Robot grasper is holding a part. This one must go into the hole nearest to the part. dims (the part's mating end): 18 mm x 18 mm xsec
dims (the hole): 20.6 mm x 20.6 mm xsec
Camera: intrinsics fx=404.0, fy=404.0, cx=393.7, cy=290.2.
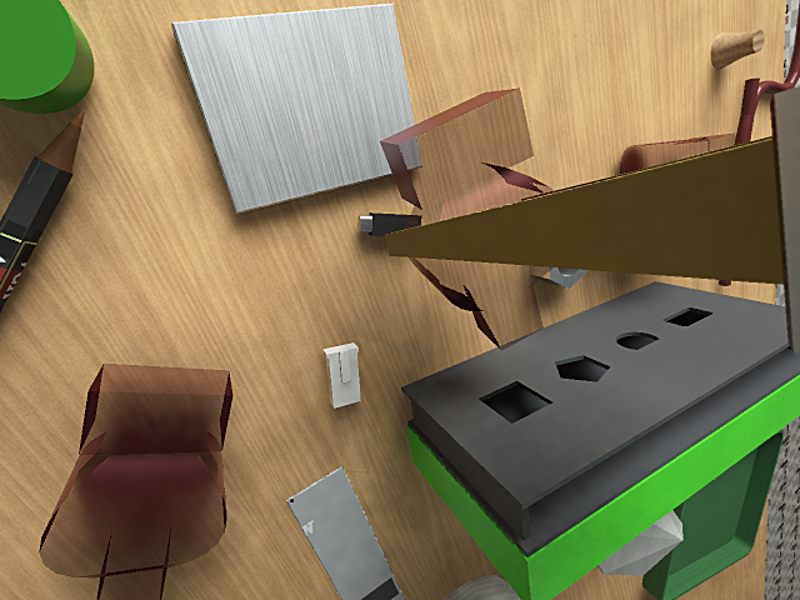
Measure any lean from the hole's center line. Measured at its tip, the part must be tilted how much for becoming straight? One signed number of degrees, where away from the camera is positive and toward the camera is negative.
-13°
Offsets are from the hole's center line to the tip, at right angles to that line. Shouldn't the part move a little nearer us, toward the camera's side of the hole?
Yes
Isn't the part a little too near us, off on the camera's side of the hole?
No
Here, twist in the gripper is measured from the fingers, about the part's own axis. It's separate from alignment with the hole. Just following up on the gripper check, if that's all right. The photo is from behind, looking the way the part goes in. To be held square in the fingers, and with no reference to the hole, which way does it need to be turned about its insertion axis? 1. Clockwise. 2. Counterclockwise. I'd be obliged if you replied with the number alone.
2
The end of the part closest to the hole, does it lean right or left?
It leans right.
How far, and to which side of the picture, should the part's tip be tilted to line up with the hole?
9° to the left
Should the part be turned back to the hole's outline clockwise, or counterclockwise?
counterclockwise
